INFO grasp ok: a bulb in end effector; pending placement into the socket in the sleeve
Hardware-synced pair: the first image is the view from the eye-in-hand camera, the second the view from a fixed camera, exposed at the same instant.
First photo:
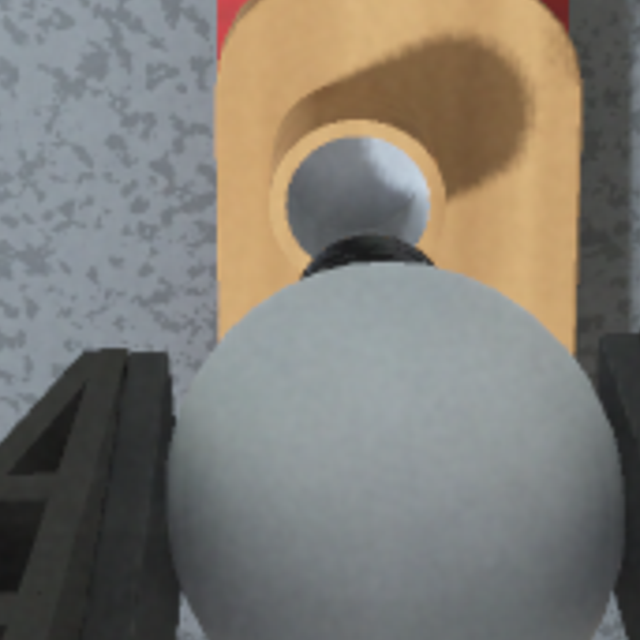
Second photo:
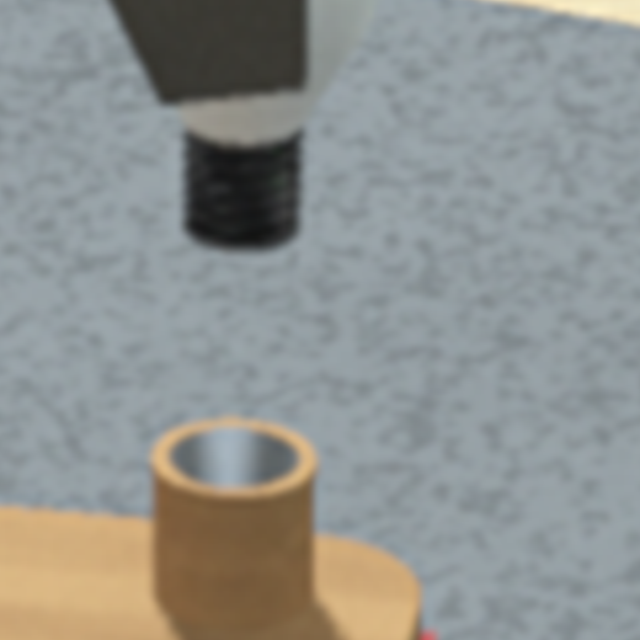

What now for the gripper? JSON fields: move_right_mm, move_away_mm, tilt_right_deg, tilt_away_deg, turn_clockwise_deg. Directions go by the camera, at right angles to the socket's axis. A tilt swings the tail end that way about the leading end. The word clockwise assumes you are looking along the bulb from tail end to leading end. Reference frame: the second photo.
{"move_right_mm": -0.4, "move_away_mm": 0.0, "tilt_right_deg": 0, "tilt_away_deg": 0, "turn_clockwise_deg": 0}
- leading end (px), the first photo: (370, 306)
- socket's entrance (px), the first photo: (357, 205)
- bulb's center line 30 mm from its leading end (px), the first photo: (394, 520)
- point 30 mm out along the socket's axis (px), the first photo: (374, 339)
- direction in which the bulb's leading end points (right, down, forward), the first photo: [0.04, -0.17, 0.99]
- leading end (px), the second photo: (241, 229)
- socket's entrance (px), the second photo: (234, 457)
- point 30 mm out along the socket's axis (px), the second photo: (238, 181)
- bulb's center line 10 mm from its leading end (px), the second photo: (242, 135)
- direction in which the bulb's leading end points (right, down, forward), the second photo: [-0.06, 0.84, 0.55]
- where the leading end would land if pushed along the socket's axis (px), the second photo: (238, 457)
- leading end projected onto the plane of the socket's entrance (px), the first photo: (357, 201)
